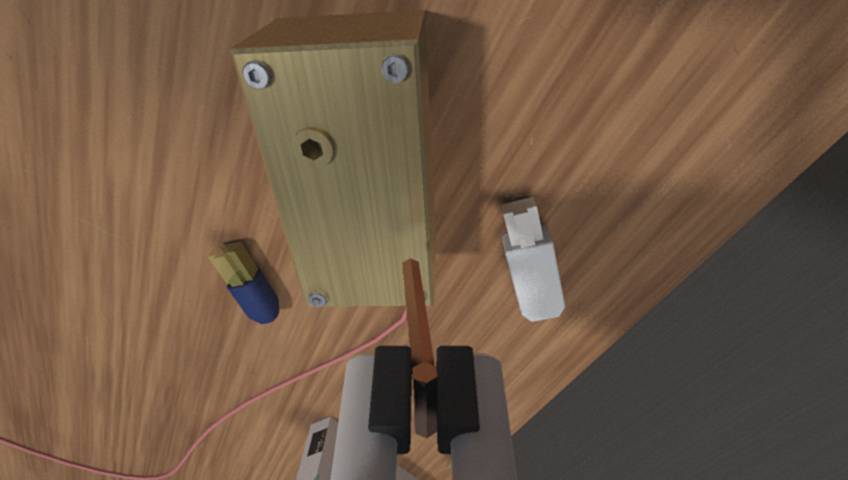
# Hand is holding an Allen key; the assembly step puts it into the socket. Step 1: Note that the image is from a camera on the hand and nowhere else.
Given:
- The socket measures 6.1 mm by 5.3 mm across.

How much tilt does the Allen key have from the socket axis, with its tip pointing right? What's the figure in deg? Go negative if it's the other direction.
-6
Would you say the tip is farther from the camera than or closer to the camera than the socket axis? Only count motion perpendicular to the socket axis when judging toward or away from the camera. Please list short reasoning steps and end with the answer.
Tip at [410, 265], socket at [311, 149]
Gap along the axis ≈ 9.2 mm
Pushed straight in, it lands at [412, 245]
Its miss has a component of 63.5 px farther from the camera
Scale that way ≈ 3.1 px/mm
Offset = 63.5 / 3.1 = 20.5 mm
Final answer: Farther
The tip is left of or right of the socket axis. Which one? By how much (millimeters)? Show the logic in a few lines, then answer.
Tip at [410, 265], socket at [311, 149]
Gap along the axis ≈ 9.2 mm
Pushed straight in, it lands at [412, 245]
Its miss has a component of 122.3 px right
Scale that way ≈ 3.73 px/mm
Offset = 122.3 / 3.73 = 32.8 mm
Final answer: Right, 32.8 mm
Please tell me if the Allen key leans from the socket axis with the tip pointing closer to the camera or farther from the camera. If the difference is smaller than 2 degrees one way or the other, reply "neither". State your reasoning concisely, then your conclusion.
Tip at [410, 265]
30 mm back along its center line: [420, 343]
If it were straight, that would be at [401, 353]
The difference has a component of 12.3 px closer to the camera
At about 3.13 px/mm, that's 12.3 / 3.13 = 3.9 mm
Its rear end leans asin(3.9 / 30) = 7° that way, so its tip points farther from the camera
Final answer: Farther
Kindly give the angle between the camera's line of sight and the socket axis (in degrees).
30 degrees
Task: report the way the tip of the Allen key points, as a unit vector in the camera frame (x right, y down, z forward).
[-0.10, -0.51, 0.85]
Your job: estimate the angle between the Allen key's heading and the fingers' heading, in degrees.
14 degrees
